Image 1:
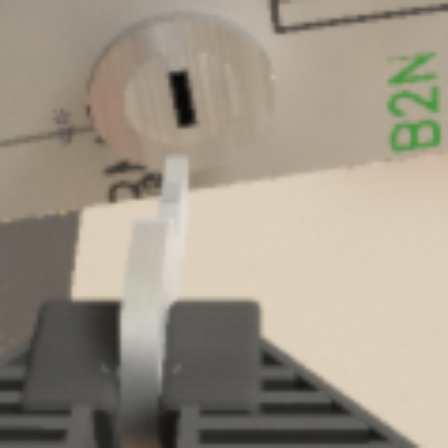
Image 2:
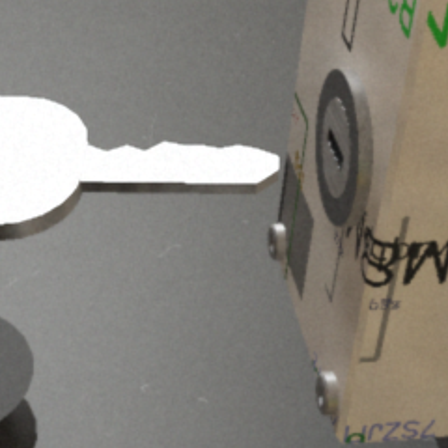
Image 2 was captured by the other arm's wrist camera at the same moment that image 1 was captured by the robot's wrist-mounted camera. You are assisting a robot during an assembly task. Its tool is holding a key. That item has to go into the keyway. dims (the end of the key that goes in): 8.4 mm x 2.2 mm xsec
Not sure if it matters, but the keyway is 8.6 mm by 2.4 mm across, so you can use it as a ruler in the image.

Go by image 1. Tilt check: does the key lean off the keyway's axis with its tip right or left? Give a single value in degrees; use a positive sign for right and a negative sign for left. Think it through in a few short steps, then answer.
Tip at [179, 165]
30 mm back along its center line: [161, 310]
If it were straight, that would be at [196, 349]
The difference has a component of 29.7 px left
At about 9.96 px/mm, that's 29.7 / 9.96 = 3.0 mm
Its back end leans asin(3.0 / 30) = 6° that way, so its tip points right
Answer: 6

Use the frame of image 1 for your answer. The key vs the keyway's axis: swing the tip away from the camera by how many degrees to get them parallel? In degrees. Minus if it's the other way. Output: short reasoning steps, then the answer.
Tip at [179, 165]
30 mm back along its center line: [161, 310]
If it were straight, that would be at [196, 349]
The difference has a component of 37.5 px towards the camera
At about 6.95 px/mm, that's 37.5 / 6.95 = 5.4 mm
Its back end leans asin(5.4 / 30) = 10° that way, so its tip points away from the camera
Answer: -10

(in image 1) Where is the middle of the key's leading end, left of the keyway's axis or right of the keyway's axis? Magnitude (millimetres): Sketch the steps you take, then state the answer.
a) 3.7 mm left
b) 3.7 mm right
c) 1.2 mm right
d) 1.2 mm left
Tip at [179, 165], keyway at [182, 99]
Gap along the axis ≈ 8.9 mm
Pushed straight in, it lands at [174, 119]
Its miss has a component of 9.6 px left
Scale that way ≈ 8.21 px/mm
Offset = 9.6 / 8.21 = 1.2 mm
Answer: d

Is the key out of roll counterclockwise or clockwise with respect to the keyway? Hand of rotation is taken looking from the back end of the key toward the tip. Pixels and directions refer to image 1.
clockwise

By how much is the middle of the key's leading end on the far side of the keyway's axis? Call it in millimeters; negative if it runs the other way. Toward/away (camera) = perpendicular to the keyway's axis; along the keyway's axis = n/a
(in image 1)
3.0

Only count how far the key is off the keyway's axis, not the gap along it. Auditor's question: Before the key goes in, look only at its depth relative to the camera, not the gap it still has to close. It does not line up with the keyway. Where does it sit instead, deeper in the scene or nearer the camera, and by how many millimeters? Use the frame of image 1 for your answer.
Deeper in the scene, 3.0 mm

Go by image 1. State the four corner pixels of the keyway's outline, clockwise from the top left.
[167, 72], [187, 69], [197, 125], [178, 128]

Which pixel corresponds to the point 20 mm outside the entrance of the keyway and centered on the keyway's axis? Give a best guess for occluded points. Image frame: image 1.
[193, 205]

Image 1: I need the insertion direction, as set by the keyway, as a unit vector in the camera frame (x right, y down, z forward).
[-0.11, -0.73, 0.68]

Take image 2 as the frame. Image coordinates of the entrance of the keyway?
[335, 148]

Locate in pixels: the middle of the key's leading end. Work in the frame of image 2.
[278, 168]

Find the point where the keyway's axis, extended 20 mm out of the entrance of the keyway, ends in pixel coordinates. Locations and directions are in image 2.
[198, 150]

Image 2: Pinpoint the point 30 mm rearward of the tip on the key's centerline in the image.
[64, 166]

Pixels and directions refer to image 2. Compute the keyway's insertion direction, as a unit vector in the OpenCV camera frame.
[0.98, -0.03, 0.22]

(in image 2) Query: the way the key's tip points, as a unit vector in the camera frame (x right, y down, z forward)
[1.00, 0.01, 0.02]

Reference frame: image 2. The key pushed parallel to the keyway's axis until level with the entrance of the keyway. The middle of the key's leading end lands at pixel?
[339, 167]

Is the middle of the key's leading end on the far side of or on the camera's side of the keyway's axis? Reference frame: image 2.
camera's side

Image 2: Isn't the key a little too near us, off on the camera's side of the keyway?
Yes
